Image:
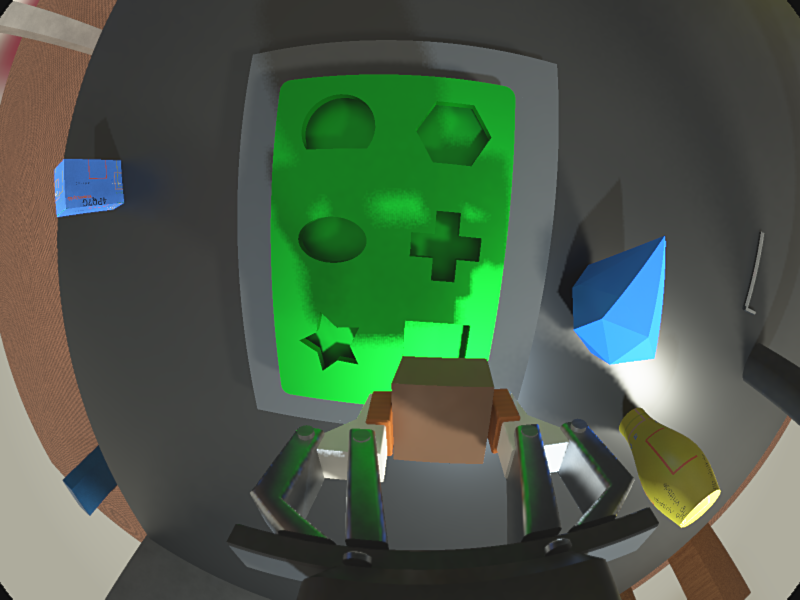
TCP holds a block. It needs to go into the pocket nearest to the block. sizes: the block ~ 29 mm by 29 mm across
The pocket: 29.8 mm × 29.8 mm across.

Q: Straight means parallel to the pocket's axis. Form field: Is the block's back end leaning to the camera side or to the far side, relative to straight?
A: The back end leans 5.3° to the camera side.
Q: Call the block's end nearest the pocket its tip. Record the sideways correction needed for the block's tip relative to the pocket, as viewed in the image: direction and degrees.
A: Left, 5.7°
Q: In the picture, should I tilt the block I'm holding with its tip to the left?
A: Yes
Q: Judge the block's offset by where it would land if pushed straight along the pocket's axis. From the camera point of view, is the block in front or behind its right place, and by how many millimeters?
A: In front, 1.3 mm
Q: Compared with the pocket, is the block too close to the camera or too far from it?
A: Too close
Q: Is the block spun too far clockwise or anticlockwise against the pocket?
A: anticlockwise
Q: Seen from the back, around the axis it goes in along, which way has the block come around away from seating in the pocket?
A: Counterclockwise
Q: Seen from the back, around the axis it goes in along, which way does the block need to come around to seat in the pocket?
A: Clockwise
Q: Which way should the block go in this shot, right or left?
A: It should go left.
